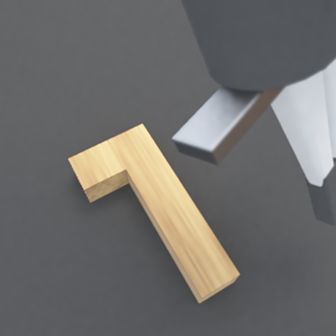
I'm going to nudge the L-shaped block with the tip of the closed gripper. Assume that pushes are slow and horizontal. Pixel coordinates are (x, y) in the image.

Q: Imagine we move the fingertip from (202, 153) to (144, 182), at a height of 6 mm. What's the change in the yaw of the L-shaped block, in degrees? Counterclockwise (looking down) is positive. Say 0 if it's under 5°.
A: 25
